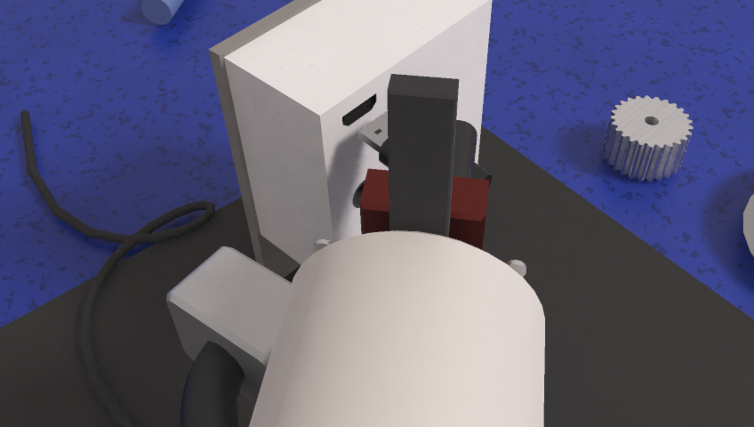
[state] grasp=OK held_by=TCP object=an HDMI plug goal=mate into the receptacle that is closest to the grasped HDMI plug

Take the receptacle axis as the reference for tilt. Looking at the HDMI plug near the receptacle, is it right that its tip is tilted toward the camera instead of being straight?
Yes
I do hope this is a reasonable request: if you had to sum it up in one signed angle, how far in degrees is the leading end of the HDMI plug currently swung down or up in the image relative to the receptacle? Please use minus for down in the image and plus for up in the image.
+5°
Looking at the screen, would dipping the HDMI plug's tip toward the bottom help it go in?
Yes
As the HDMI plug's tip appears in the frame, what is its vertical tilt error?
Tip tilted up
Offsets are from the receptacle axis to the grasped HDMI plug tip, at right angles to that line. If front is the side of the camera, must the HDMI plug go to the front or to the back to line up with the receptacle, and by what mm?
To the front, 1.1 mm.
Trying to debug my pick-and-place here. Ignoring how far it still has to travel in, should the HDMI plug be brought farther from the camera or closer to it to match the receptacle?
Closer
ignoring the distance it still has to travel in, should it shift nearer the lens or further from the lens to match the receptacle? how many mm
nearer the lens, 1.1 mm
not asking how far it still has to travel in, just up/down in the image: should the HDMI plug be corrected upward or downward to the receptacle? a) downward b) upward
b
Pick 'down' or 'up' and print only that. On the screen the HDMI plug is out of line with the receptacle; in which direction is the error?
down
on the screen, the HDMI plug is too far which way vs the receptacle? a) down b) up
a
